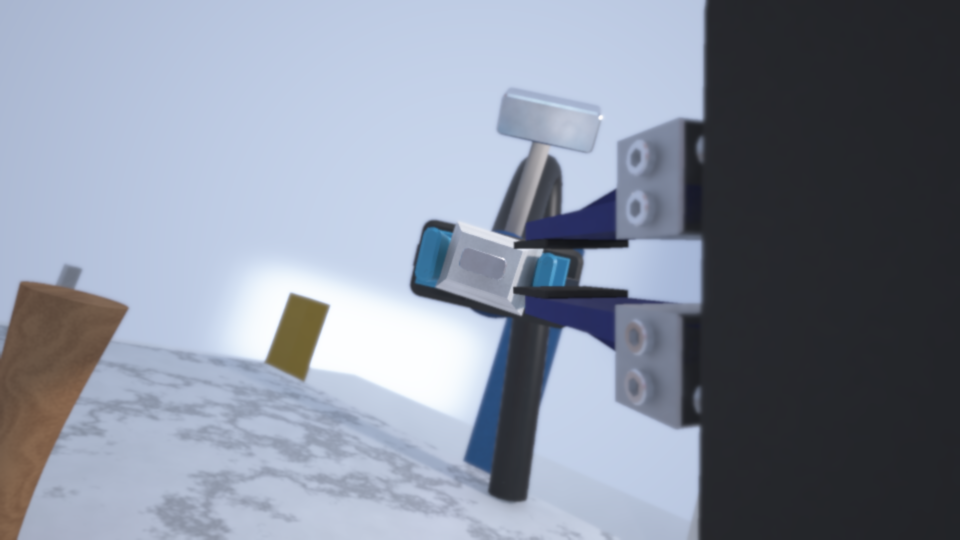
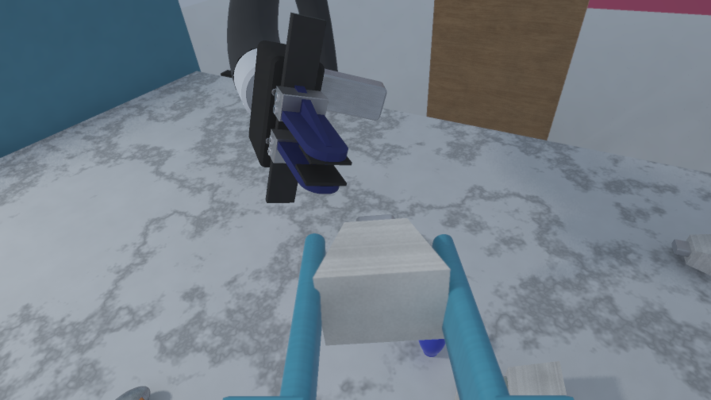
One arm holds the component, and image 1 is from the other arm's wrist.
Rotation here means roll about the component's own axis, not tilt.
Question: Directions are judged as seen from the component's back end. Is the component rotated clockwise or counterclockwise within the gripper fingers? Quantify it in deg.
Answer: counterclockwise, 5.4 degrees
